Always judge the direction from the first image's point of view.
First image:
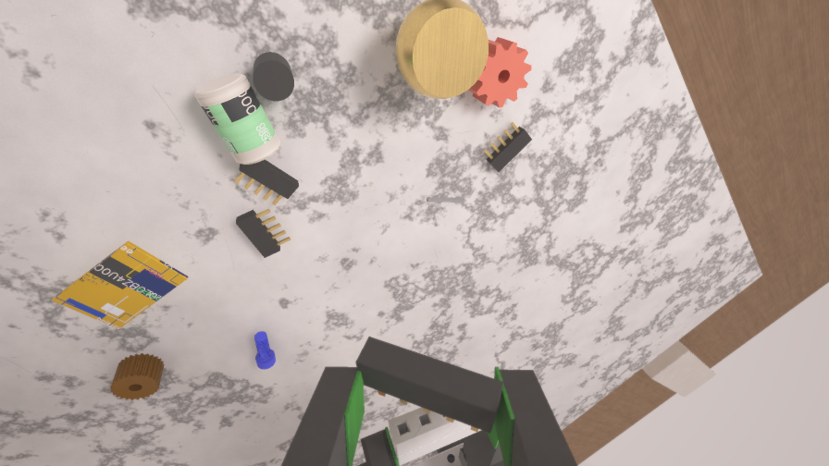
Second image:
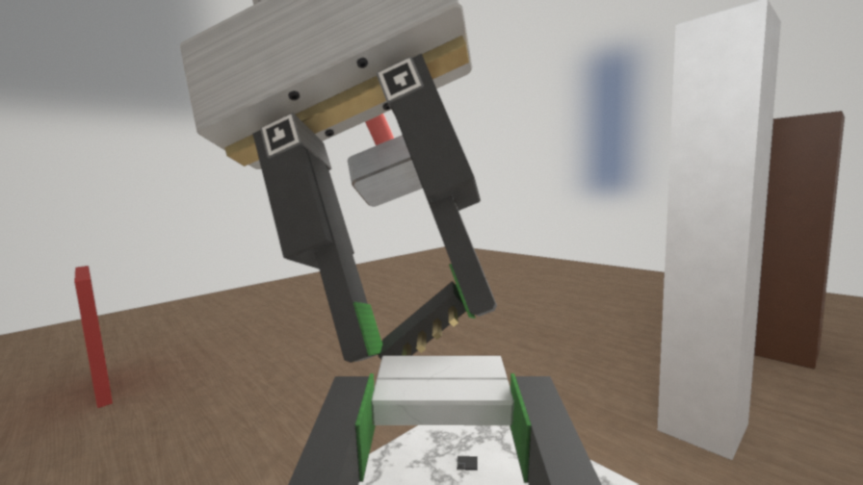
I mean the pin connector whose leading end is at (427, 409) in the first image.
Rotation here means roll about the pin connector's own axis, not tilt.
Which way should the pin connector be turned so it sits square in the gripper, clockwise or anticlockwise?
Anticlockwise
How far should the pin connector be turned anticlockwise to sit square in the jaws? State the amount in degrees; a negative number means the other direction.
+19
